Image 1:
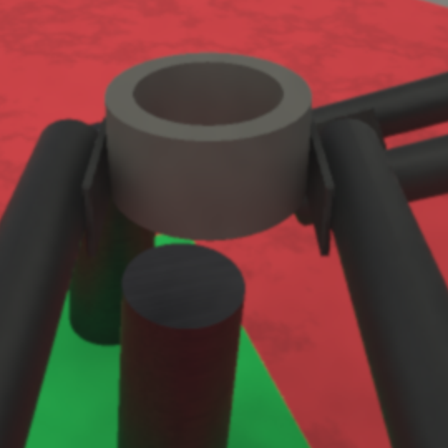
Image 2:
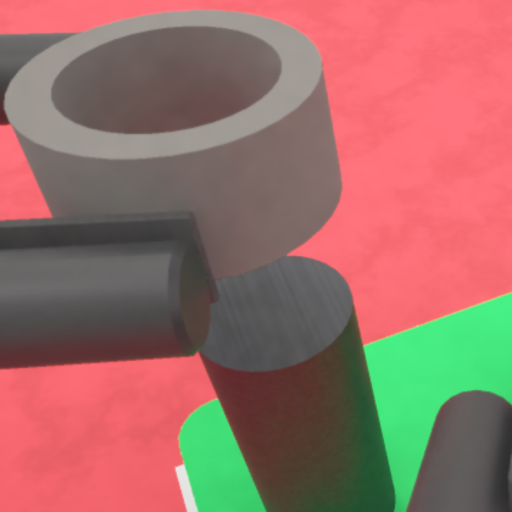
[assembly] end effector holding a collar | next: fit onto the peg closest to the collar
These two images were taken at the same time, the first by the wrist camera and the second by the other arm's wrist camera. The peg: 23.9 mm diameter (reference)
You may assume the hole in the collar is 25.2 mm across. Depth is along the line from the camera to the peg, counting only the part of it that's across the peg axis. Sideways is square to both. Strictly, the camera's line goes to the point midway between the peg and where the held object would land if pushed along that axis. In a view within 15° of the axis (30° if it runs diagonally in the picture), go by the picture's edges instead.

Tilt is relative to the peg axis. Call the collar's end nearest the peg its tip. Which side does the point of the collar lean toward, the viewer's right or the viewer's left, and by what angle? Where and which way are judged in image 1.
The viewer's right, 4.1°

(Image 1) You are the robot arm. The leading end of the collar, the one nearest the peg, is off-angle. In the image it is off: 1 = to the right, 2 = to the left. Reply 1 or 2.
1

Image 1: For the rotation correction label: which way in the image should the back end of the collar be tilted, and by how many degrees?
Right, 4.1°

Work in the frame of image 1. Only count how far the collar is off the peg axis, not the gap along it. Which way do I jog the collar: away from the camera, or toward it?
away

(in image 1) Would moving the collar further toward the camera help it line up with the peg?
No

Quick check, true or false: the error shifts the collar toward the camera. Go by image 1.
True

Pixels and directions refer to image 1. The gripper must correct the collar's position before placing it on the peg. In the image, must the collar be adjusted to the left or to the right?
To the left
